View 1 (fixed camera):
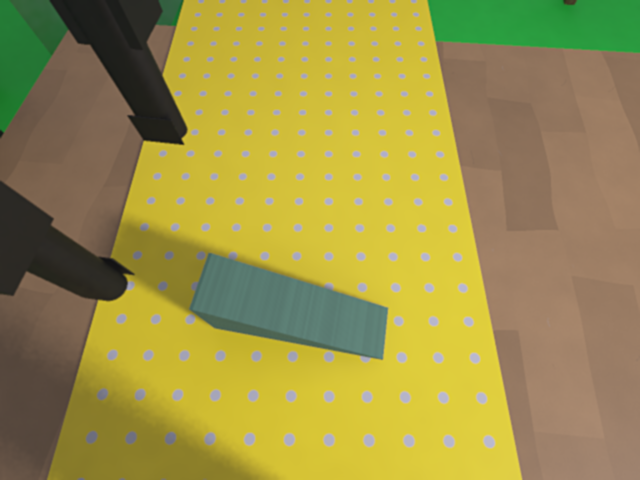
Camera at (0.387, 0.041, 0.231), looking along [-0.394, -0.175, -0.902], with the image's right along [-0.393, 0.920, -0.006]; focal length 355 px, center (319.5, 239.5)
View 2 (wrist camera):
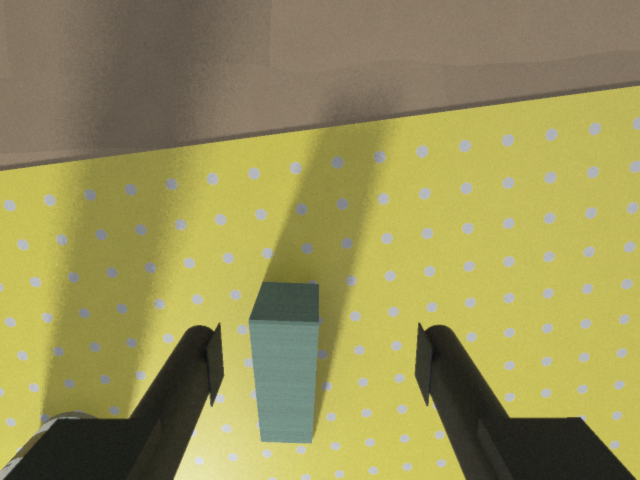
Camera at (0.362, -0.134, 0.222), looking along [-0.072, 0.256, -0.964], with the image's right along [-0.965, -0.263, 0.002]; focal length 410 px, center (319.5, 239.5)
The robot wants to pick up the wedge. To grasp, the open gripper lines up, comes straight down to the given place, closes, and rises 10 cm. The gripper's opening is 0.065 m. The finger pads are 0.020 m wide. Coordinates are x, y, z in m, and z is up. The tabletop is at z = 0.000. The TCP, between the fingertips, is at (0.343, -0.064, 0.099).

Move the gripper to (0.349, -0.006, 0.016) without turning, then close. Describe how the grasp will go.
It's held firmly, and lifts cleanly.
